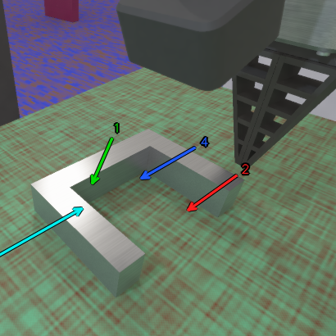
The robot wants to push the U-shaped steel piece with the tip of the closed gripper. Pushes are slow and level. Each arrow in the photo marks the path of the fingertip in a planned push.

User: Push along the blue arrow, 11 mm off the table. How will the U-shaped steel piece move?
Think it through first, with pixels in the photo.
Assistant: The push goes from (194, 147) to (141, 178).
In the photo, it goes mostly left.
The center of mass is at (124, 187).
The push's line passes through the center of mass.
Pushing left, through the center of mass, slides it with almost no turn.
Answer: It slides along with almost no turn.
